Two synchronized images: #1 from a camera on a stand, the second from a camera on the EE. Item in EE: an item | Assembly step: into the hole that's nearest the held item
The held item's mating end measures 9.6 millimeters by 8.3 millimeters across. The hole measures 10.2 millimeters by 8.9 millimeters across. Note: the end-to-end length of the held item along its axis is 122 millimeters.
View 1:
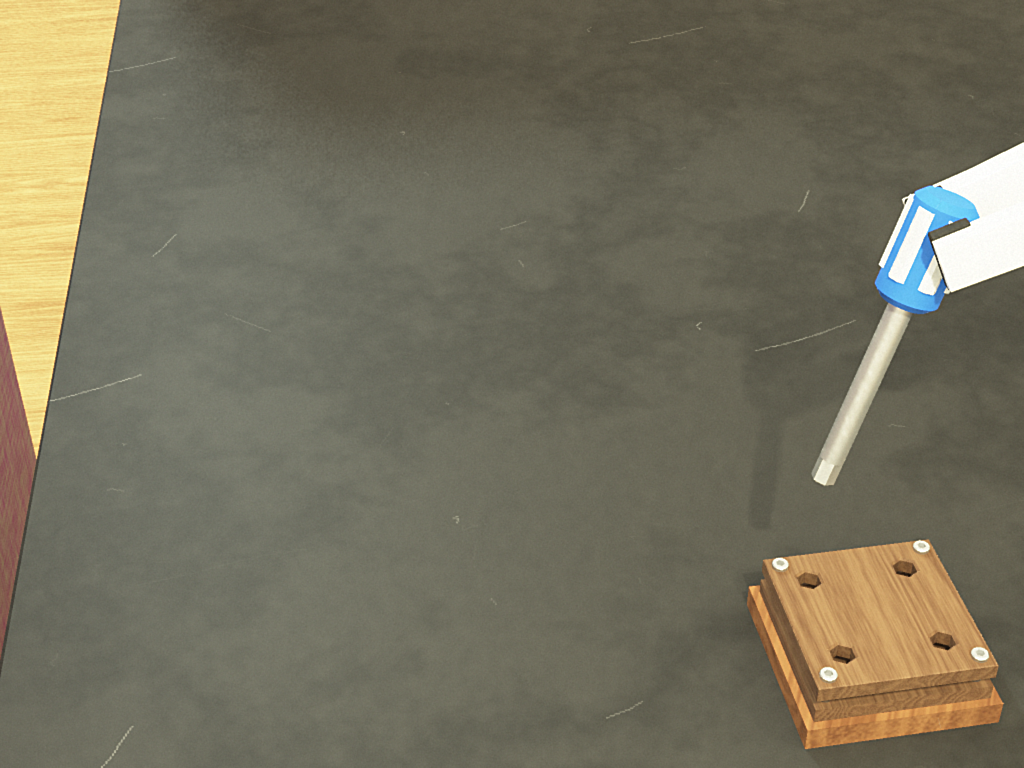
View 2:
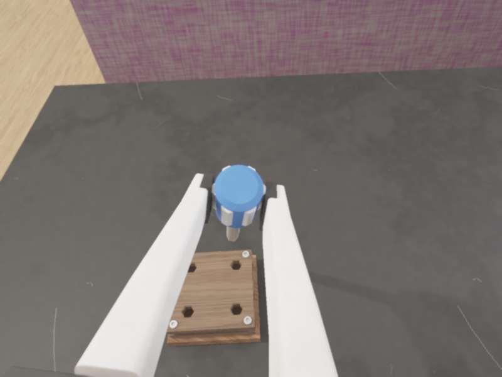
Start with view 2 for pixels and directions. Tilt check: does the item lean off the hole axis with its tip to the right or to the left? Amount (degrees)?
4° left

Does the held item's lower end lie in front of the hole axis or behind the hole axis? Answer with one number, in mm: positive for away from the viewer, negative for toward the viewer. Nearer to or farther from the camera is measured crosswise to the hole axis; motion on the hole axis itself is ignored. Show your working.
View 2: tip at (232, 236), hole at (236, 264)
View 1: tip at (821, 480), hole at (809, 579)
Let g be the gap along the axis, d the offset away from view 2's camera, and s the offset to the right in view 2
s ≈ 1.3 mm
In view 2 it looks 22.7 mm out along the axis: 0.45 g + 0.89 d = 22.7
In view 1 it looks 38.4 mm out along the axis: 0.73 g - 0.36 d + 0.58 s = 38.4
Solving: g = 51.3 mm, d = -0.5 mm
Final answer: -0.5

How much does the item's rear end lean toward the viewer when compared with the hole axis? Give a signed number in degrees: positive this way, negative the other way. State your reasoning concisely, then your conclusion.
Tip at (232, 236)
50 mm back along its center line: (234, 221)
If it were straight, that would be at (225, 199)
The difference has a component of 20.5 px toward the viewer
At about 1.19 px/mm, that's 20.5 / 1.19 = 17.2 mm
Its rear end leans asin(17.2 / 50) = 20° that way, so its tip points away from the viewer
Final answer: 20

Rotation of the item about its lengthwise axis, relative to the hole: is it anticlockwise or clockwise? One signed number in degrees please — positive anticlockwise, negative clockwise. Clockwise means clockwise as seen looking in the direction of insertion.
-9
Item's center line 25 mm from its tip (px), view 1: (846, 426)
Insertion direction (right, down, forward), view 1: [0.01, 0.80, 0.60]
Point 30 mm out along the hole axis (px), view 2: (233, 248)
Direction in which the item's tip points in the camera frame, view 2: [-0.07, 0.33, 0.94]
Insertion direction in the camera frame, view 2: [0.06, 0.62, 0.78]
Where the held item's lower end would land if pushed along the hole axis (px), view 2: (237, 265)
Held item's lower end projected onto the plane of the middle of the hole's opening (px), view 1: (808, 576)

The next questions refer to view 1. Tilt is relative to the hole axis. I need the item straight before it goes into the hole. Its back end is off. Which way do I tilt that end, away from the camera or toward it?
Toward the camera.
